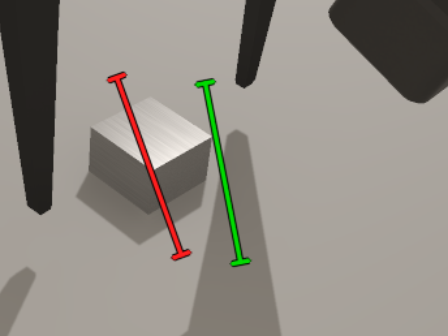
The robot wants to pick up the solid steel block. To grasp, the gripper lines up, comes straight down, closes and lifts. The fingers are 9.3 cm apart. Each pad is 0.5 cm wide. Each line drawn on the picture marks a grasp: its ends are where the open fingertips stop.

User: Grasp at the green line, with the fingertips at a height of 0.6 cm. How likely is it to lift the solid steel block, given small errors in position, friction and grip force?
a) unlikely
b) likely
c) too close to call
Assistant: a
